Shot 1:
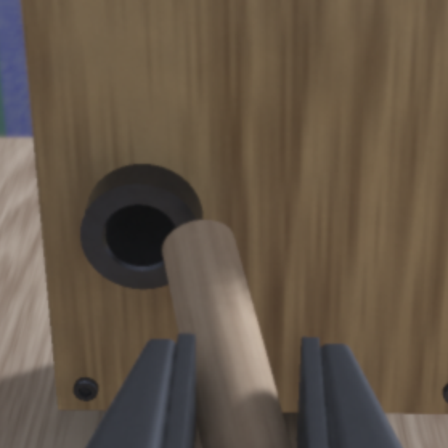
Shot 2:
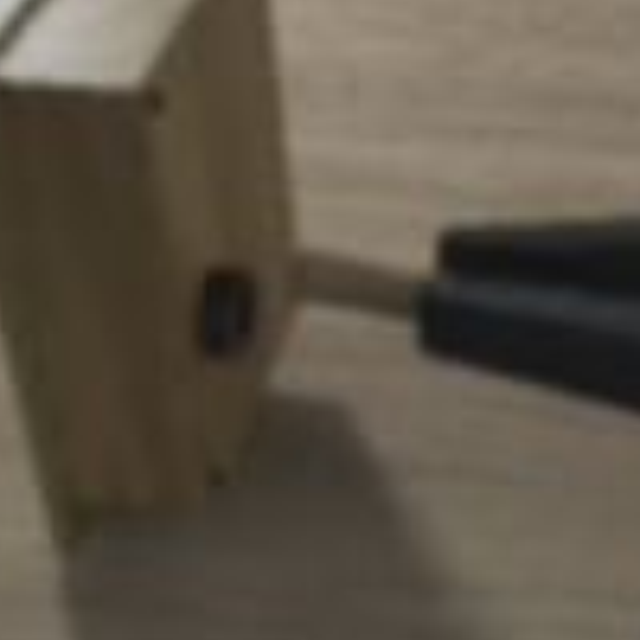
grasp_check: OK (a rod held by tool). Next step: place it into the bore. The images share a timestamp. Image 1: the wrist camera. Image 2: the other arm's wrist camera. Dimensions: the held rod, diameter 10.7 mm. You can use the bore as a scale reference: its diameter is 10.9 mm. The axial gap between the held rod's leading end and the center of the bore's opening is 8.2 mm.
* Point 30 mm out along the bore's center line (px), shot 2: x=394, y=329
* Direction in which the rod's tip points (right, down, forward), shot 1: [-0.19, -0.63, 0.76]
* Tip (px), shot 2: x=296, y=273
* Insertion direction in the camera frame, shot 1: [0.04, -0.39, 0.92]
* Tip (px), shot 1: x=197, y=242
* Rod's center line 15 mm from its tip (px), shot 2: x=370, y=287
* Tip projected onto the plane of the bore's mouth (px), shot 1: x=200, y=215
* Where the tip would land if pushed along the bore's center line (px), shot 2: x=256, y=269
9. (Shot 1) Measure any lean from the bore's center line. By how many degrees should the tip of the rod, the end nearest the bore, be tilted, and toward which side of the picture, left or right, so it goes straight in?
15.2° to the right
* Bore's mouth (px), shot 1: x=140, y=238
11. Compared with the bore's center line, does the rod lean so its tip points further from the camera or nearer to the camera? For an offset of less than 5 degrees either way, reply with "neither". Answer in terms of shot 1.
Nearer
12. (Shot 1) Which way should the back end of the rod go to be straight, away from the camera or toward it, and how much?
Toward the camera, 14.5 degrees.
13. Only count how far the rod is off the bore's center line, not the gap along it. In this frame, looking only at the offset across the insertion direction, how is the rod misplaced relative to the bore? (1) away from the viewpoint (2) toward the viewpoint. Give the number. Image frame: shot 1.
2
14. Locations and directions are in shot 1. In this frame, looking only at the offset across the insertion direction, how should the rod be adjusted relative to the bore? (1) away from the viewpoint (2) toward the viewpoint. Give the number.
1
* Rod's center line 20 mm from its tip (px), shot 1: x=224, y=352
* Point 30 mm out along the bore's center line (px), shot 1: x=116, y=355
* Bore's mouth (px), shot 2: x=244, y=314
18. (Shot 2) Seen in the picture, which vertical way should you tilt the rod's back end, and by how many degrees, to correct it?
Up, 5.2°
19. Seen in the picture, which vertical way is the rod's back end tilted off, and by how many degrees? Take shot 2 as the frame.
Down, 5.2°
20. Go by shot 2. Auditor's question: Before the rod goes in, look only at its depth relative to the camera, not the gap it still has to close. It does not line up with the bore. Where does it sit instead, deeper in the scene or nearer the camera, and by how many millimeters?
Deeper in the scene, 5 mm
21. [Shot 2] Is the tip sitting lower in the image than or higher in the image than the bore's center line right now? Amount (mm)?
9 mm higher
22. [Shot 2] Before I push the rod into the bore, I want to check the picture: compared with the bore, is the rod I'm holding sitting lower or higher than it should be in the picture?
higher
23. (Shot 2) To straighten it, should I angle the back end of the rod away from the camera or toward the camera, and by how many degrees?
Toward the camera, 20.2 degrees
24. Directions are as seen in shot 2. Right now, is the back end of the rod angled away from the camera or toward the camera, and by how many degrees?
Away from the camera, 20.2 degrees
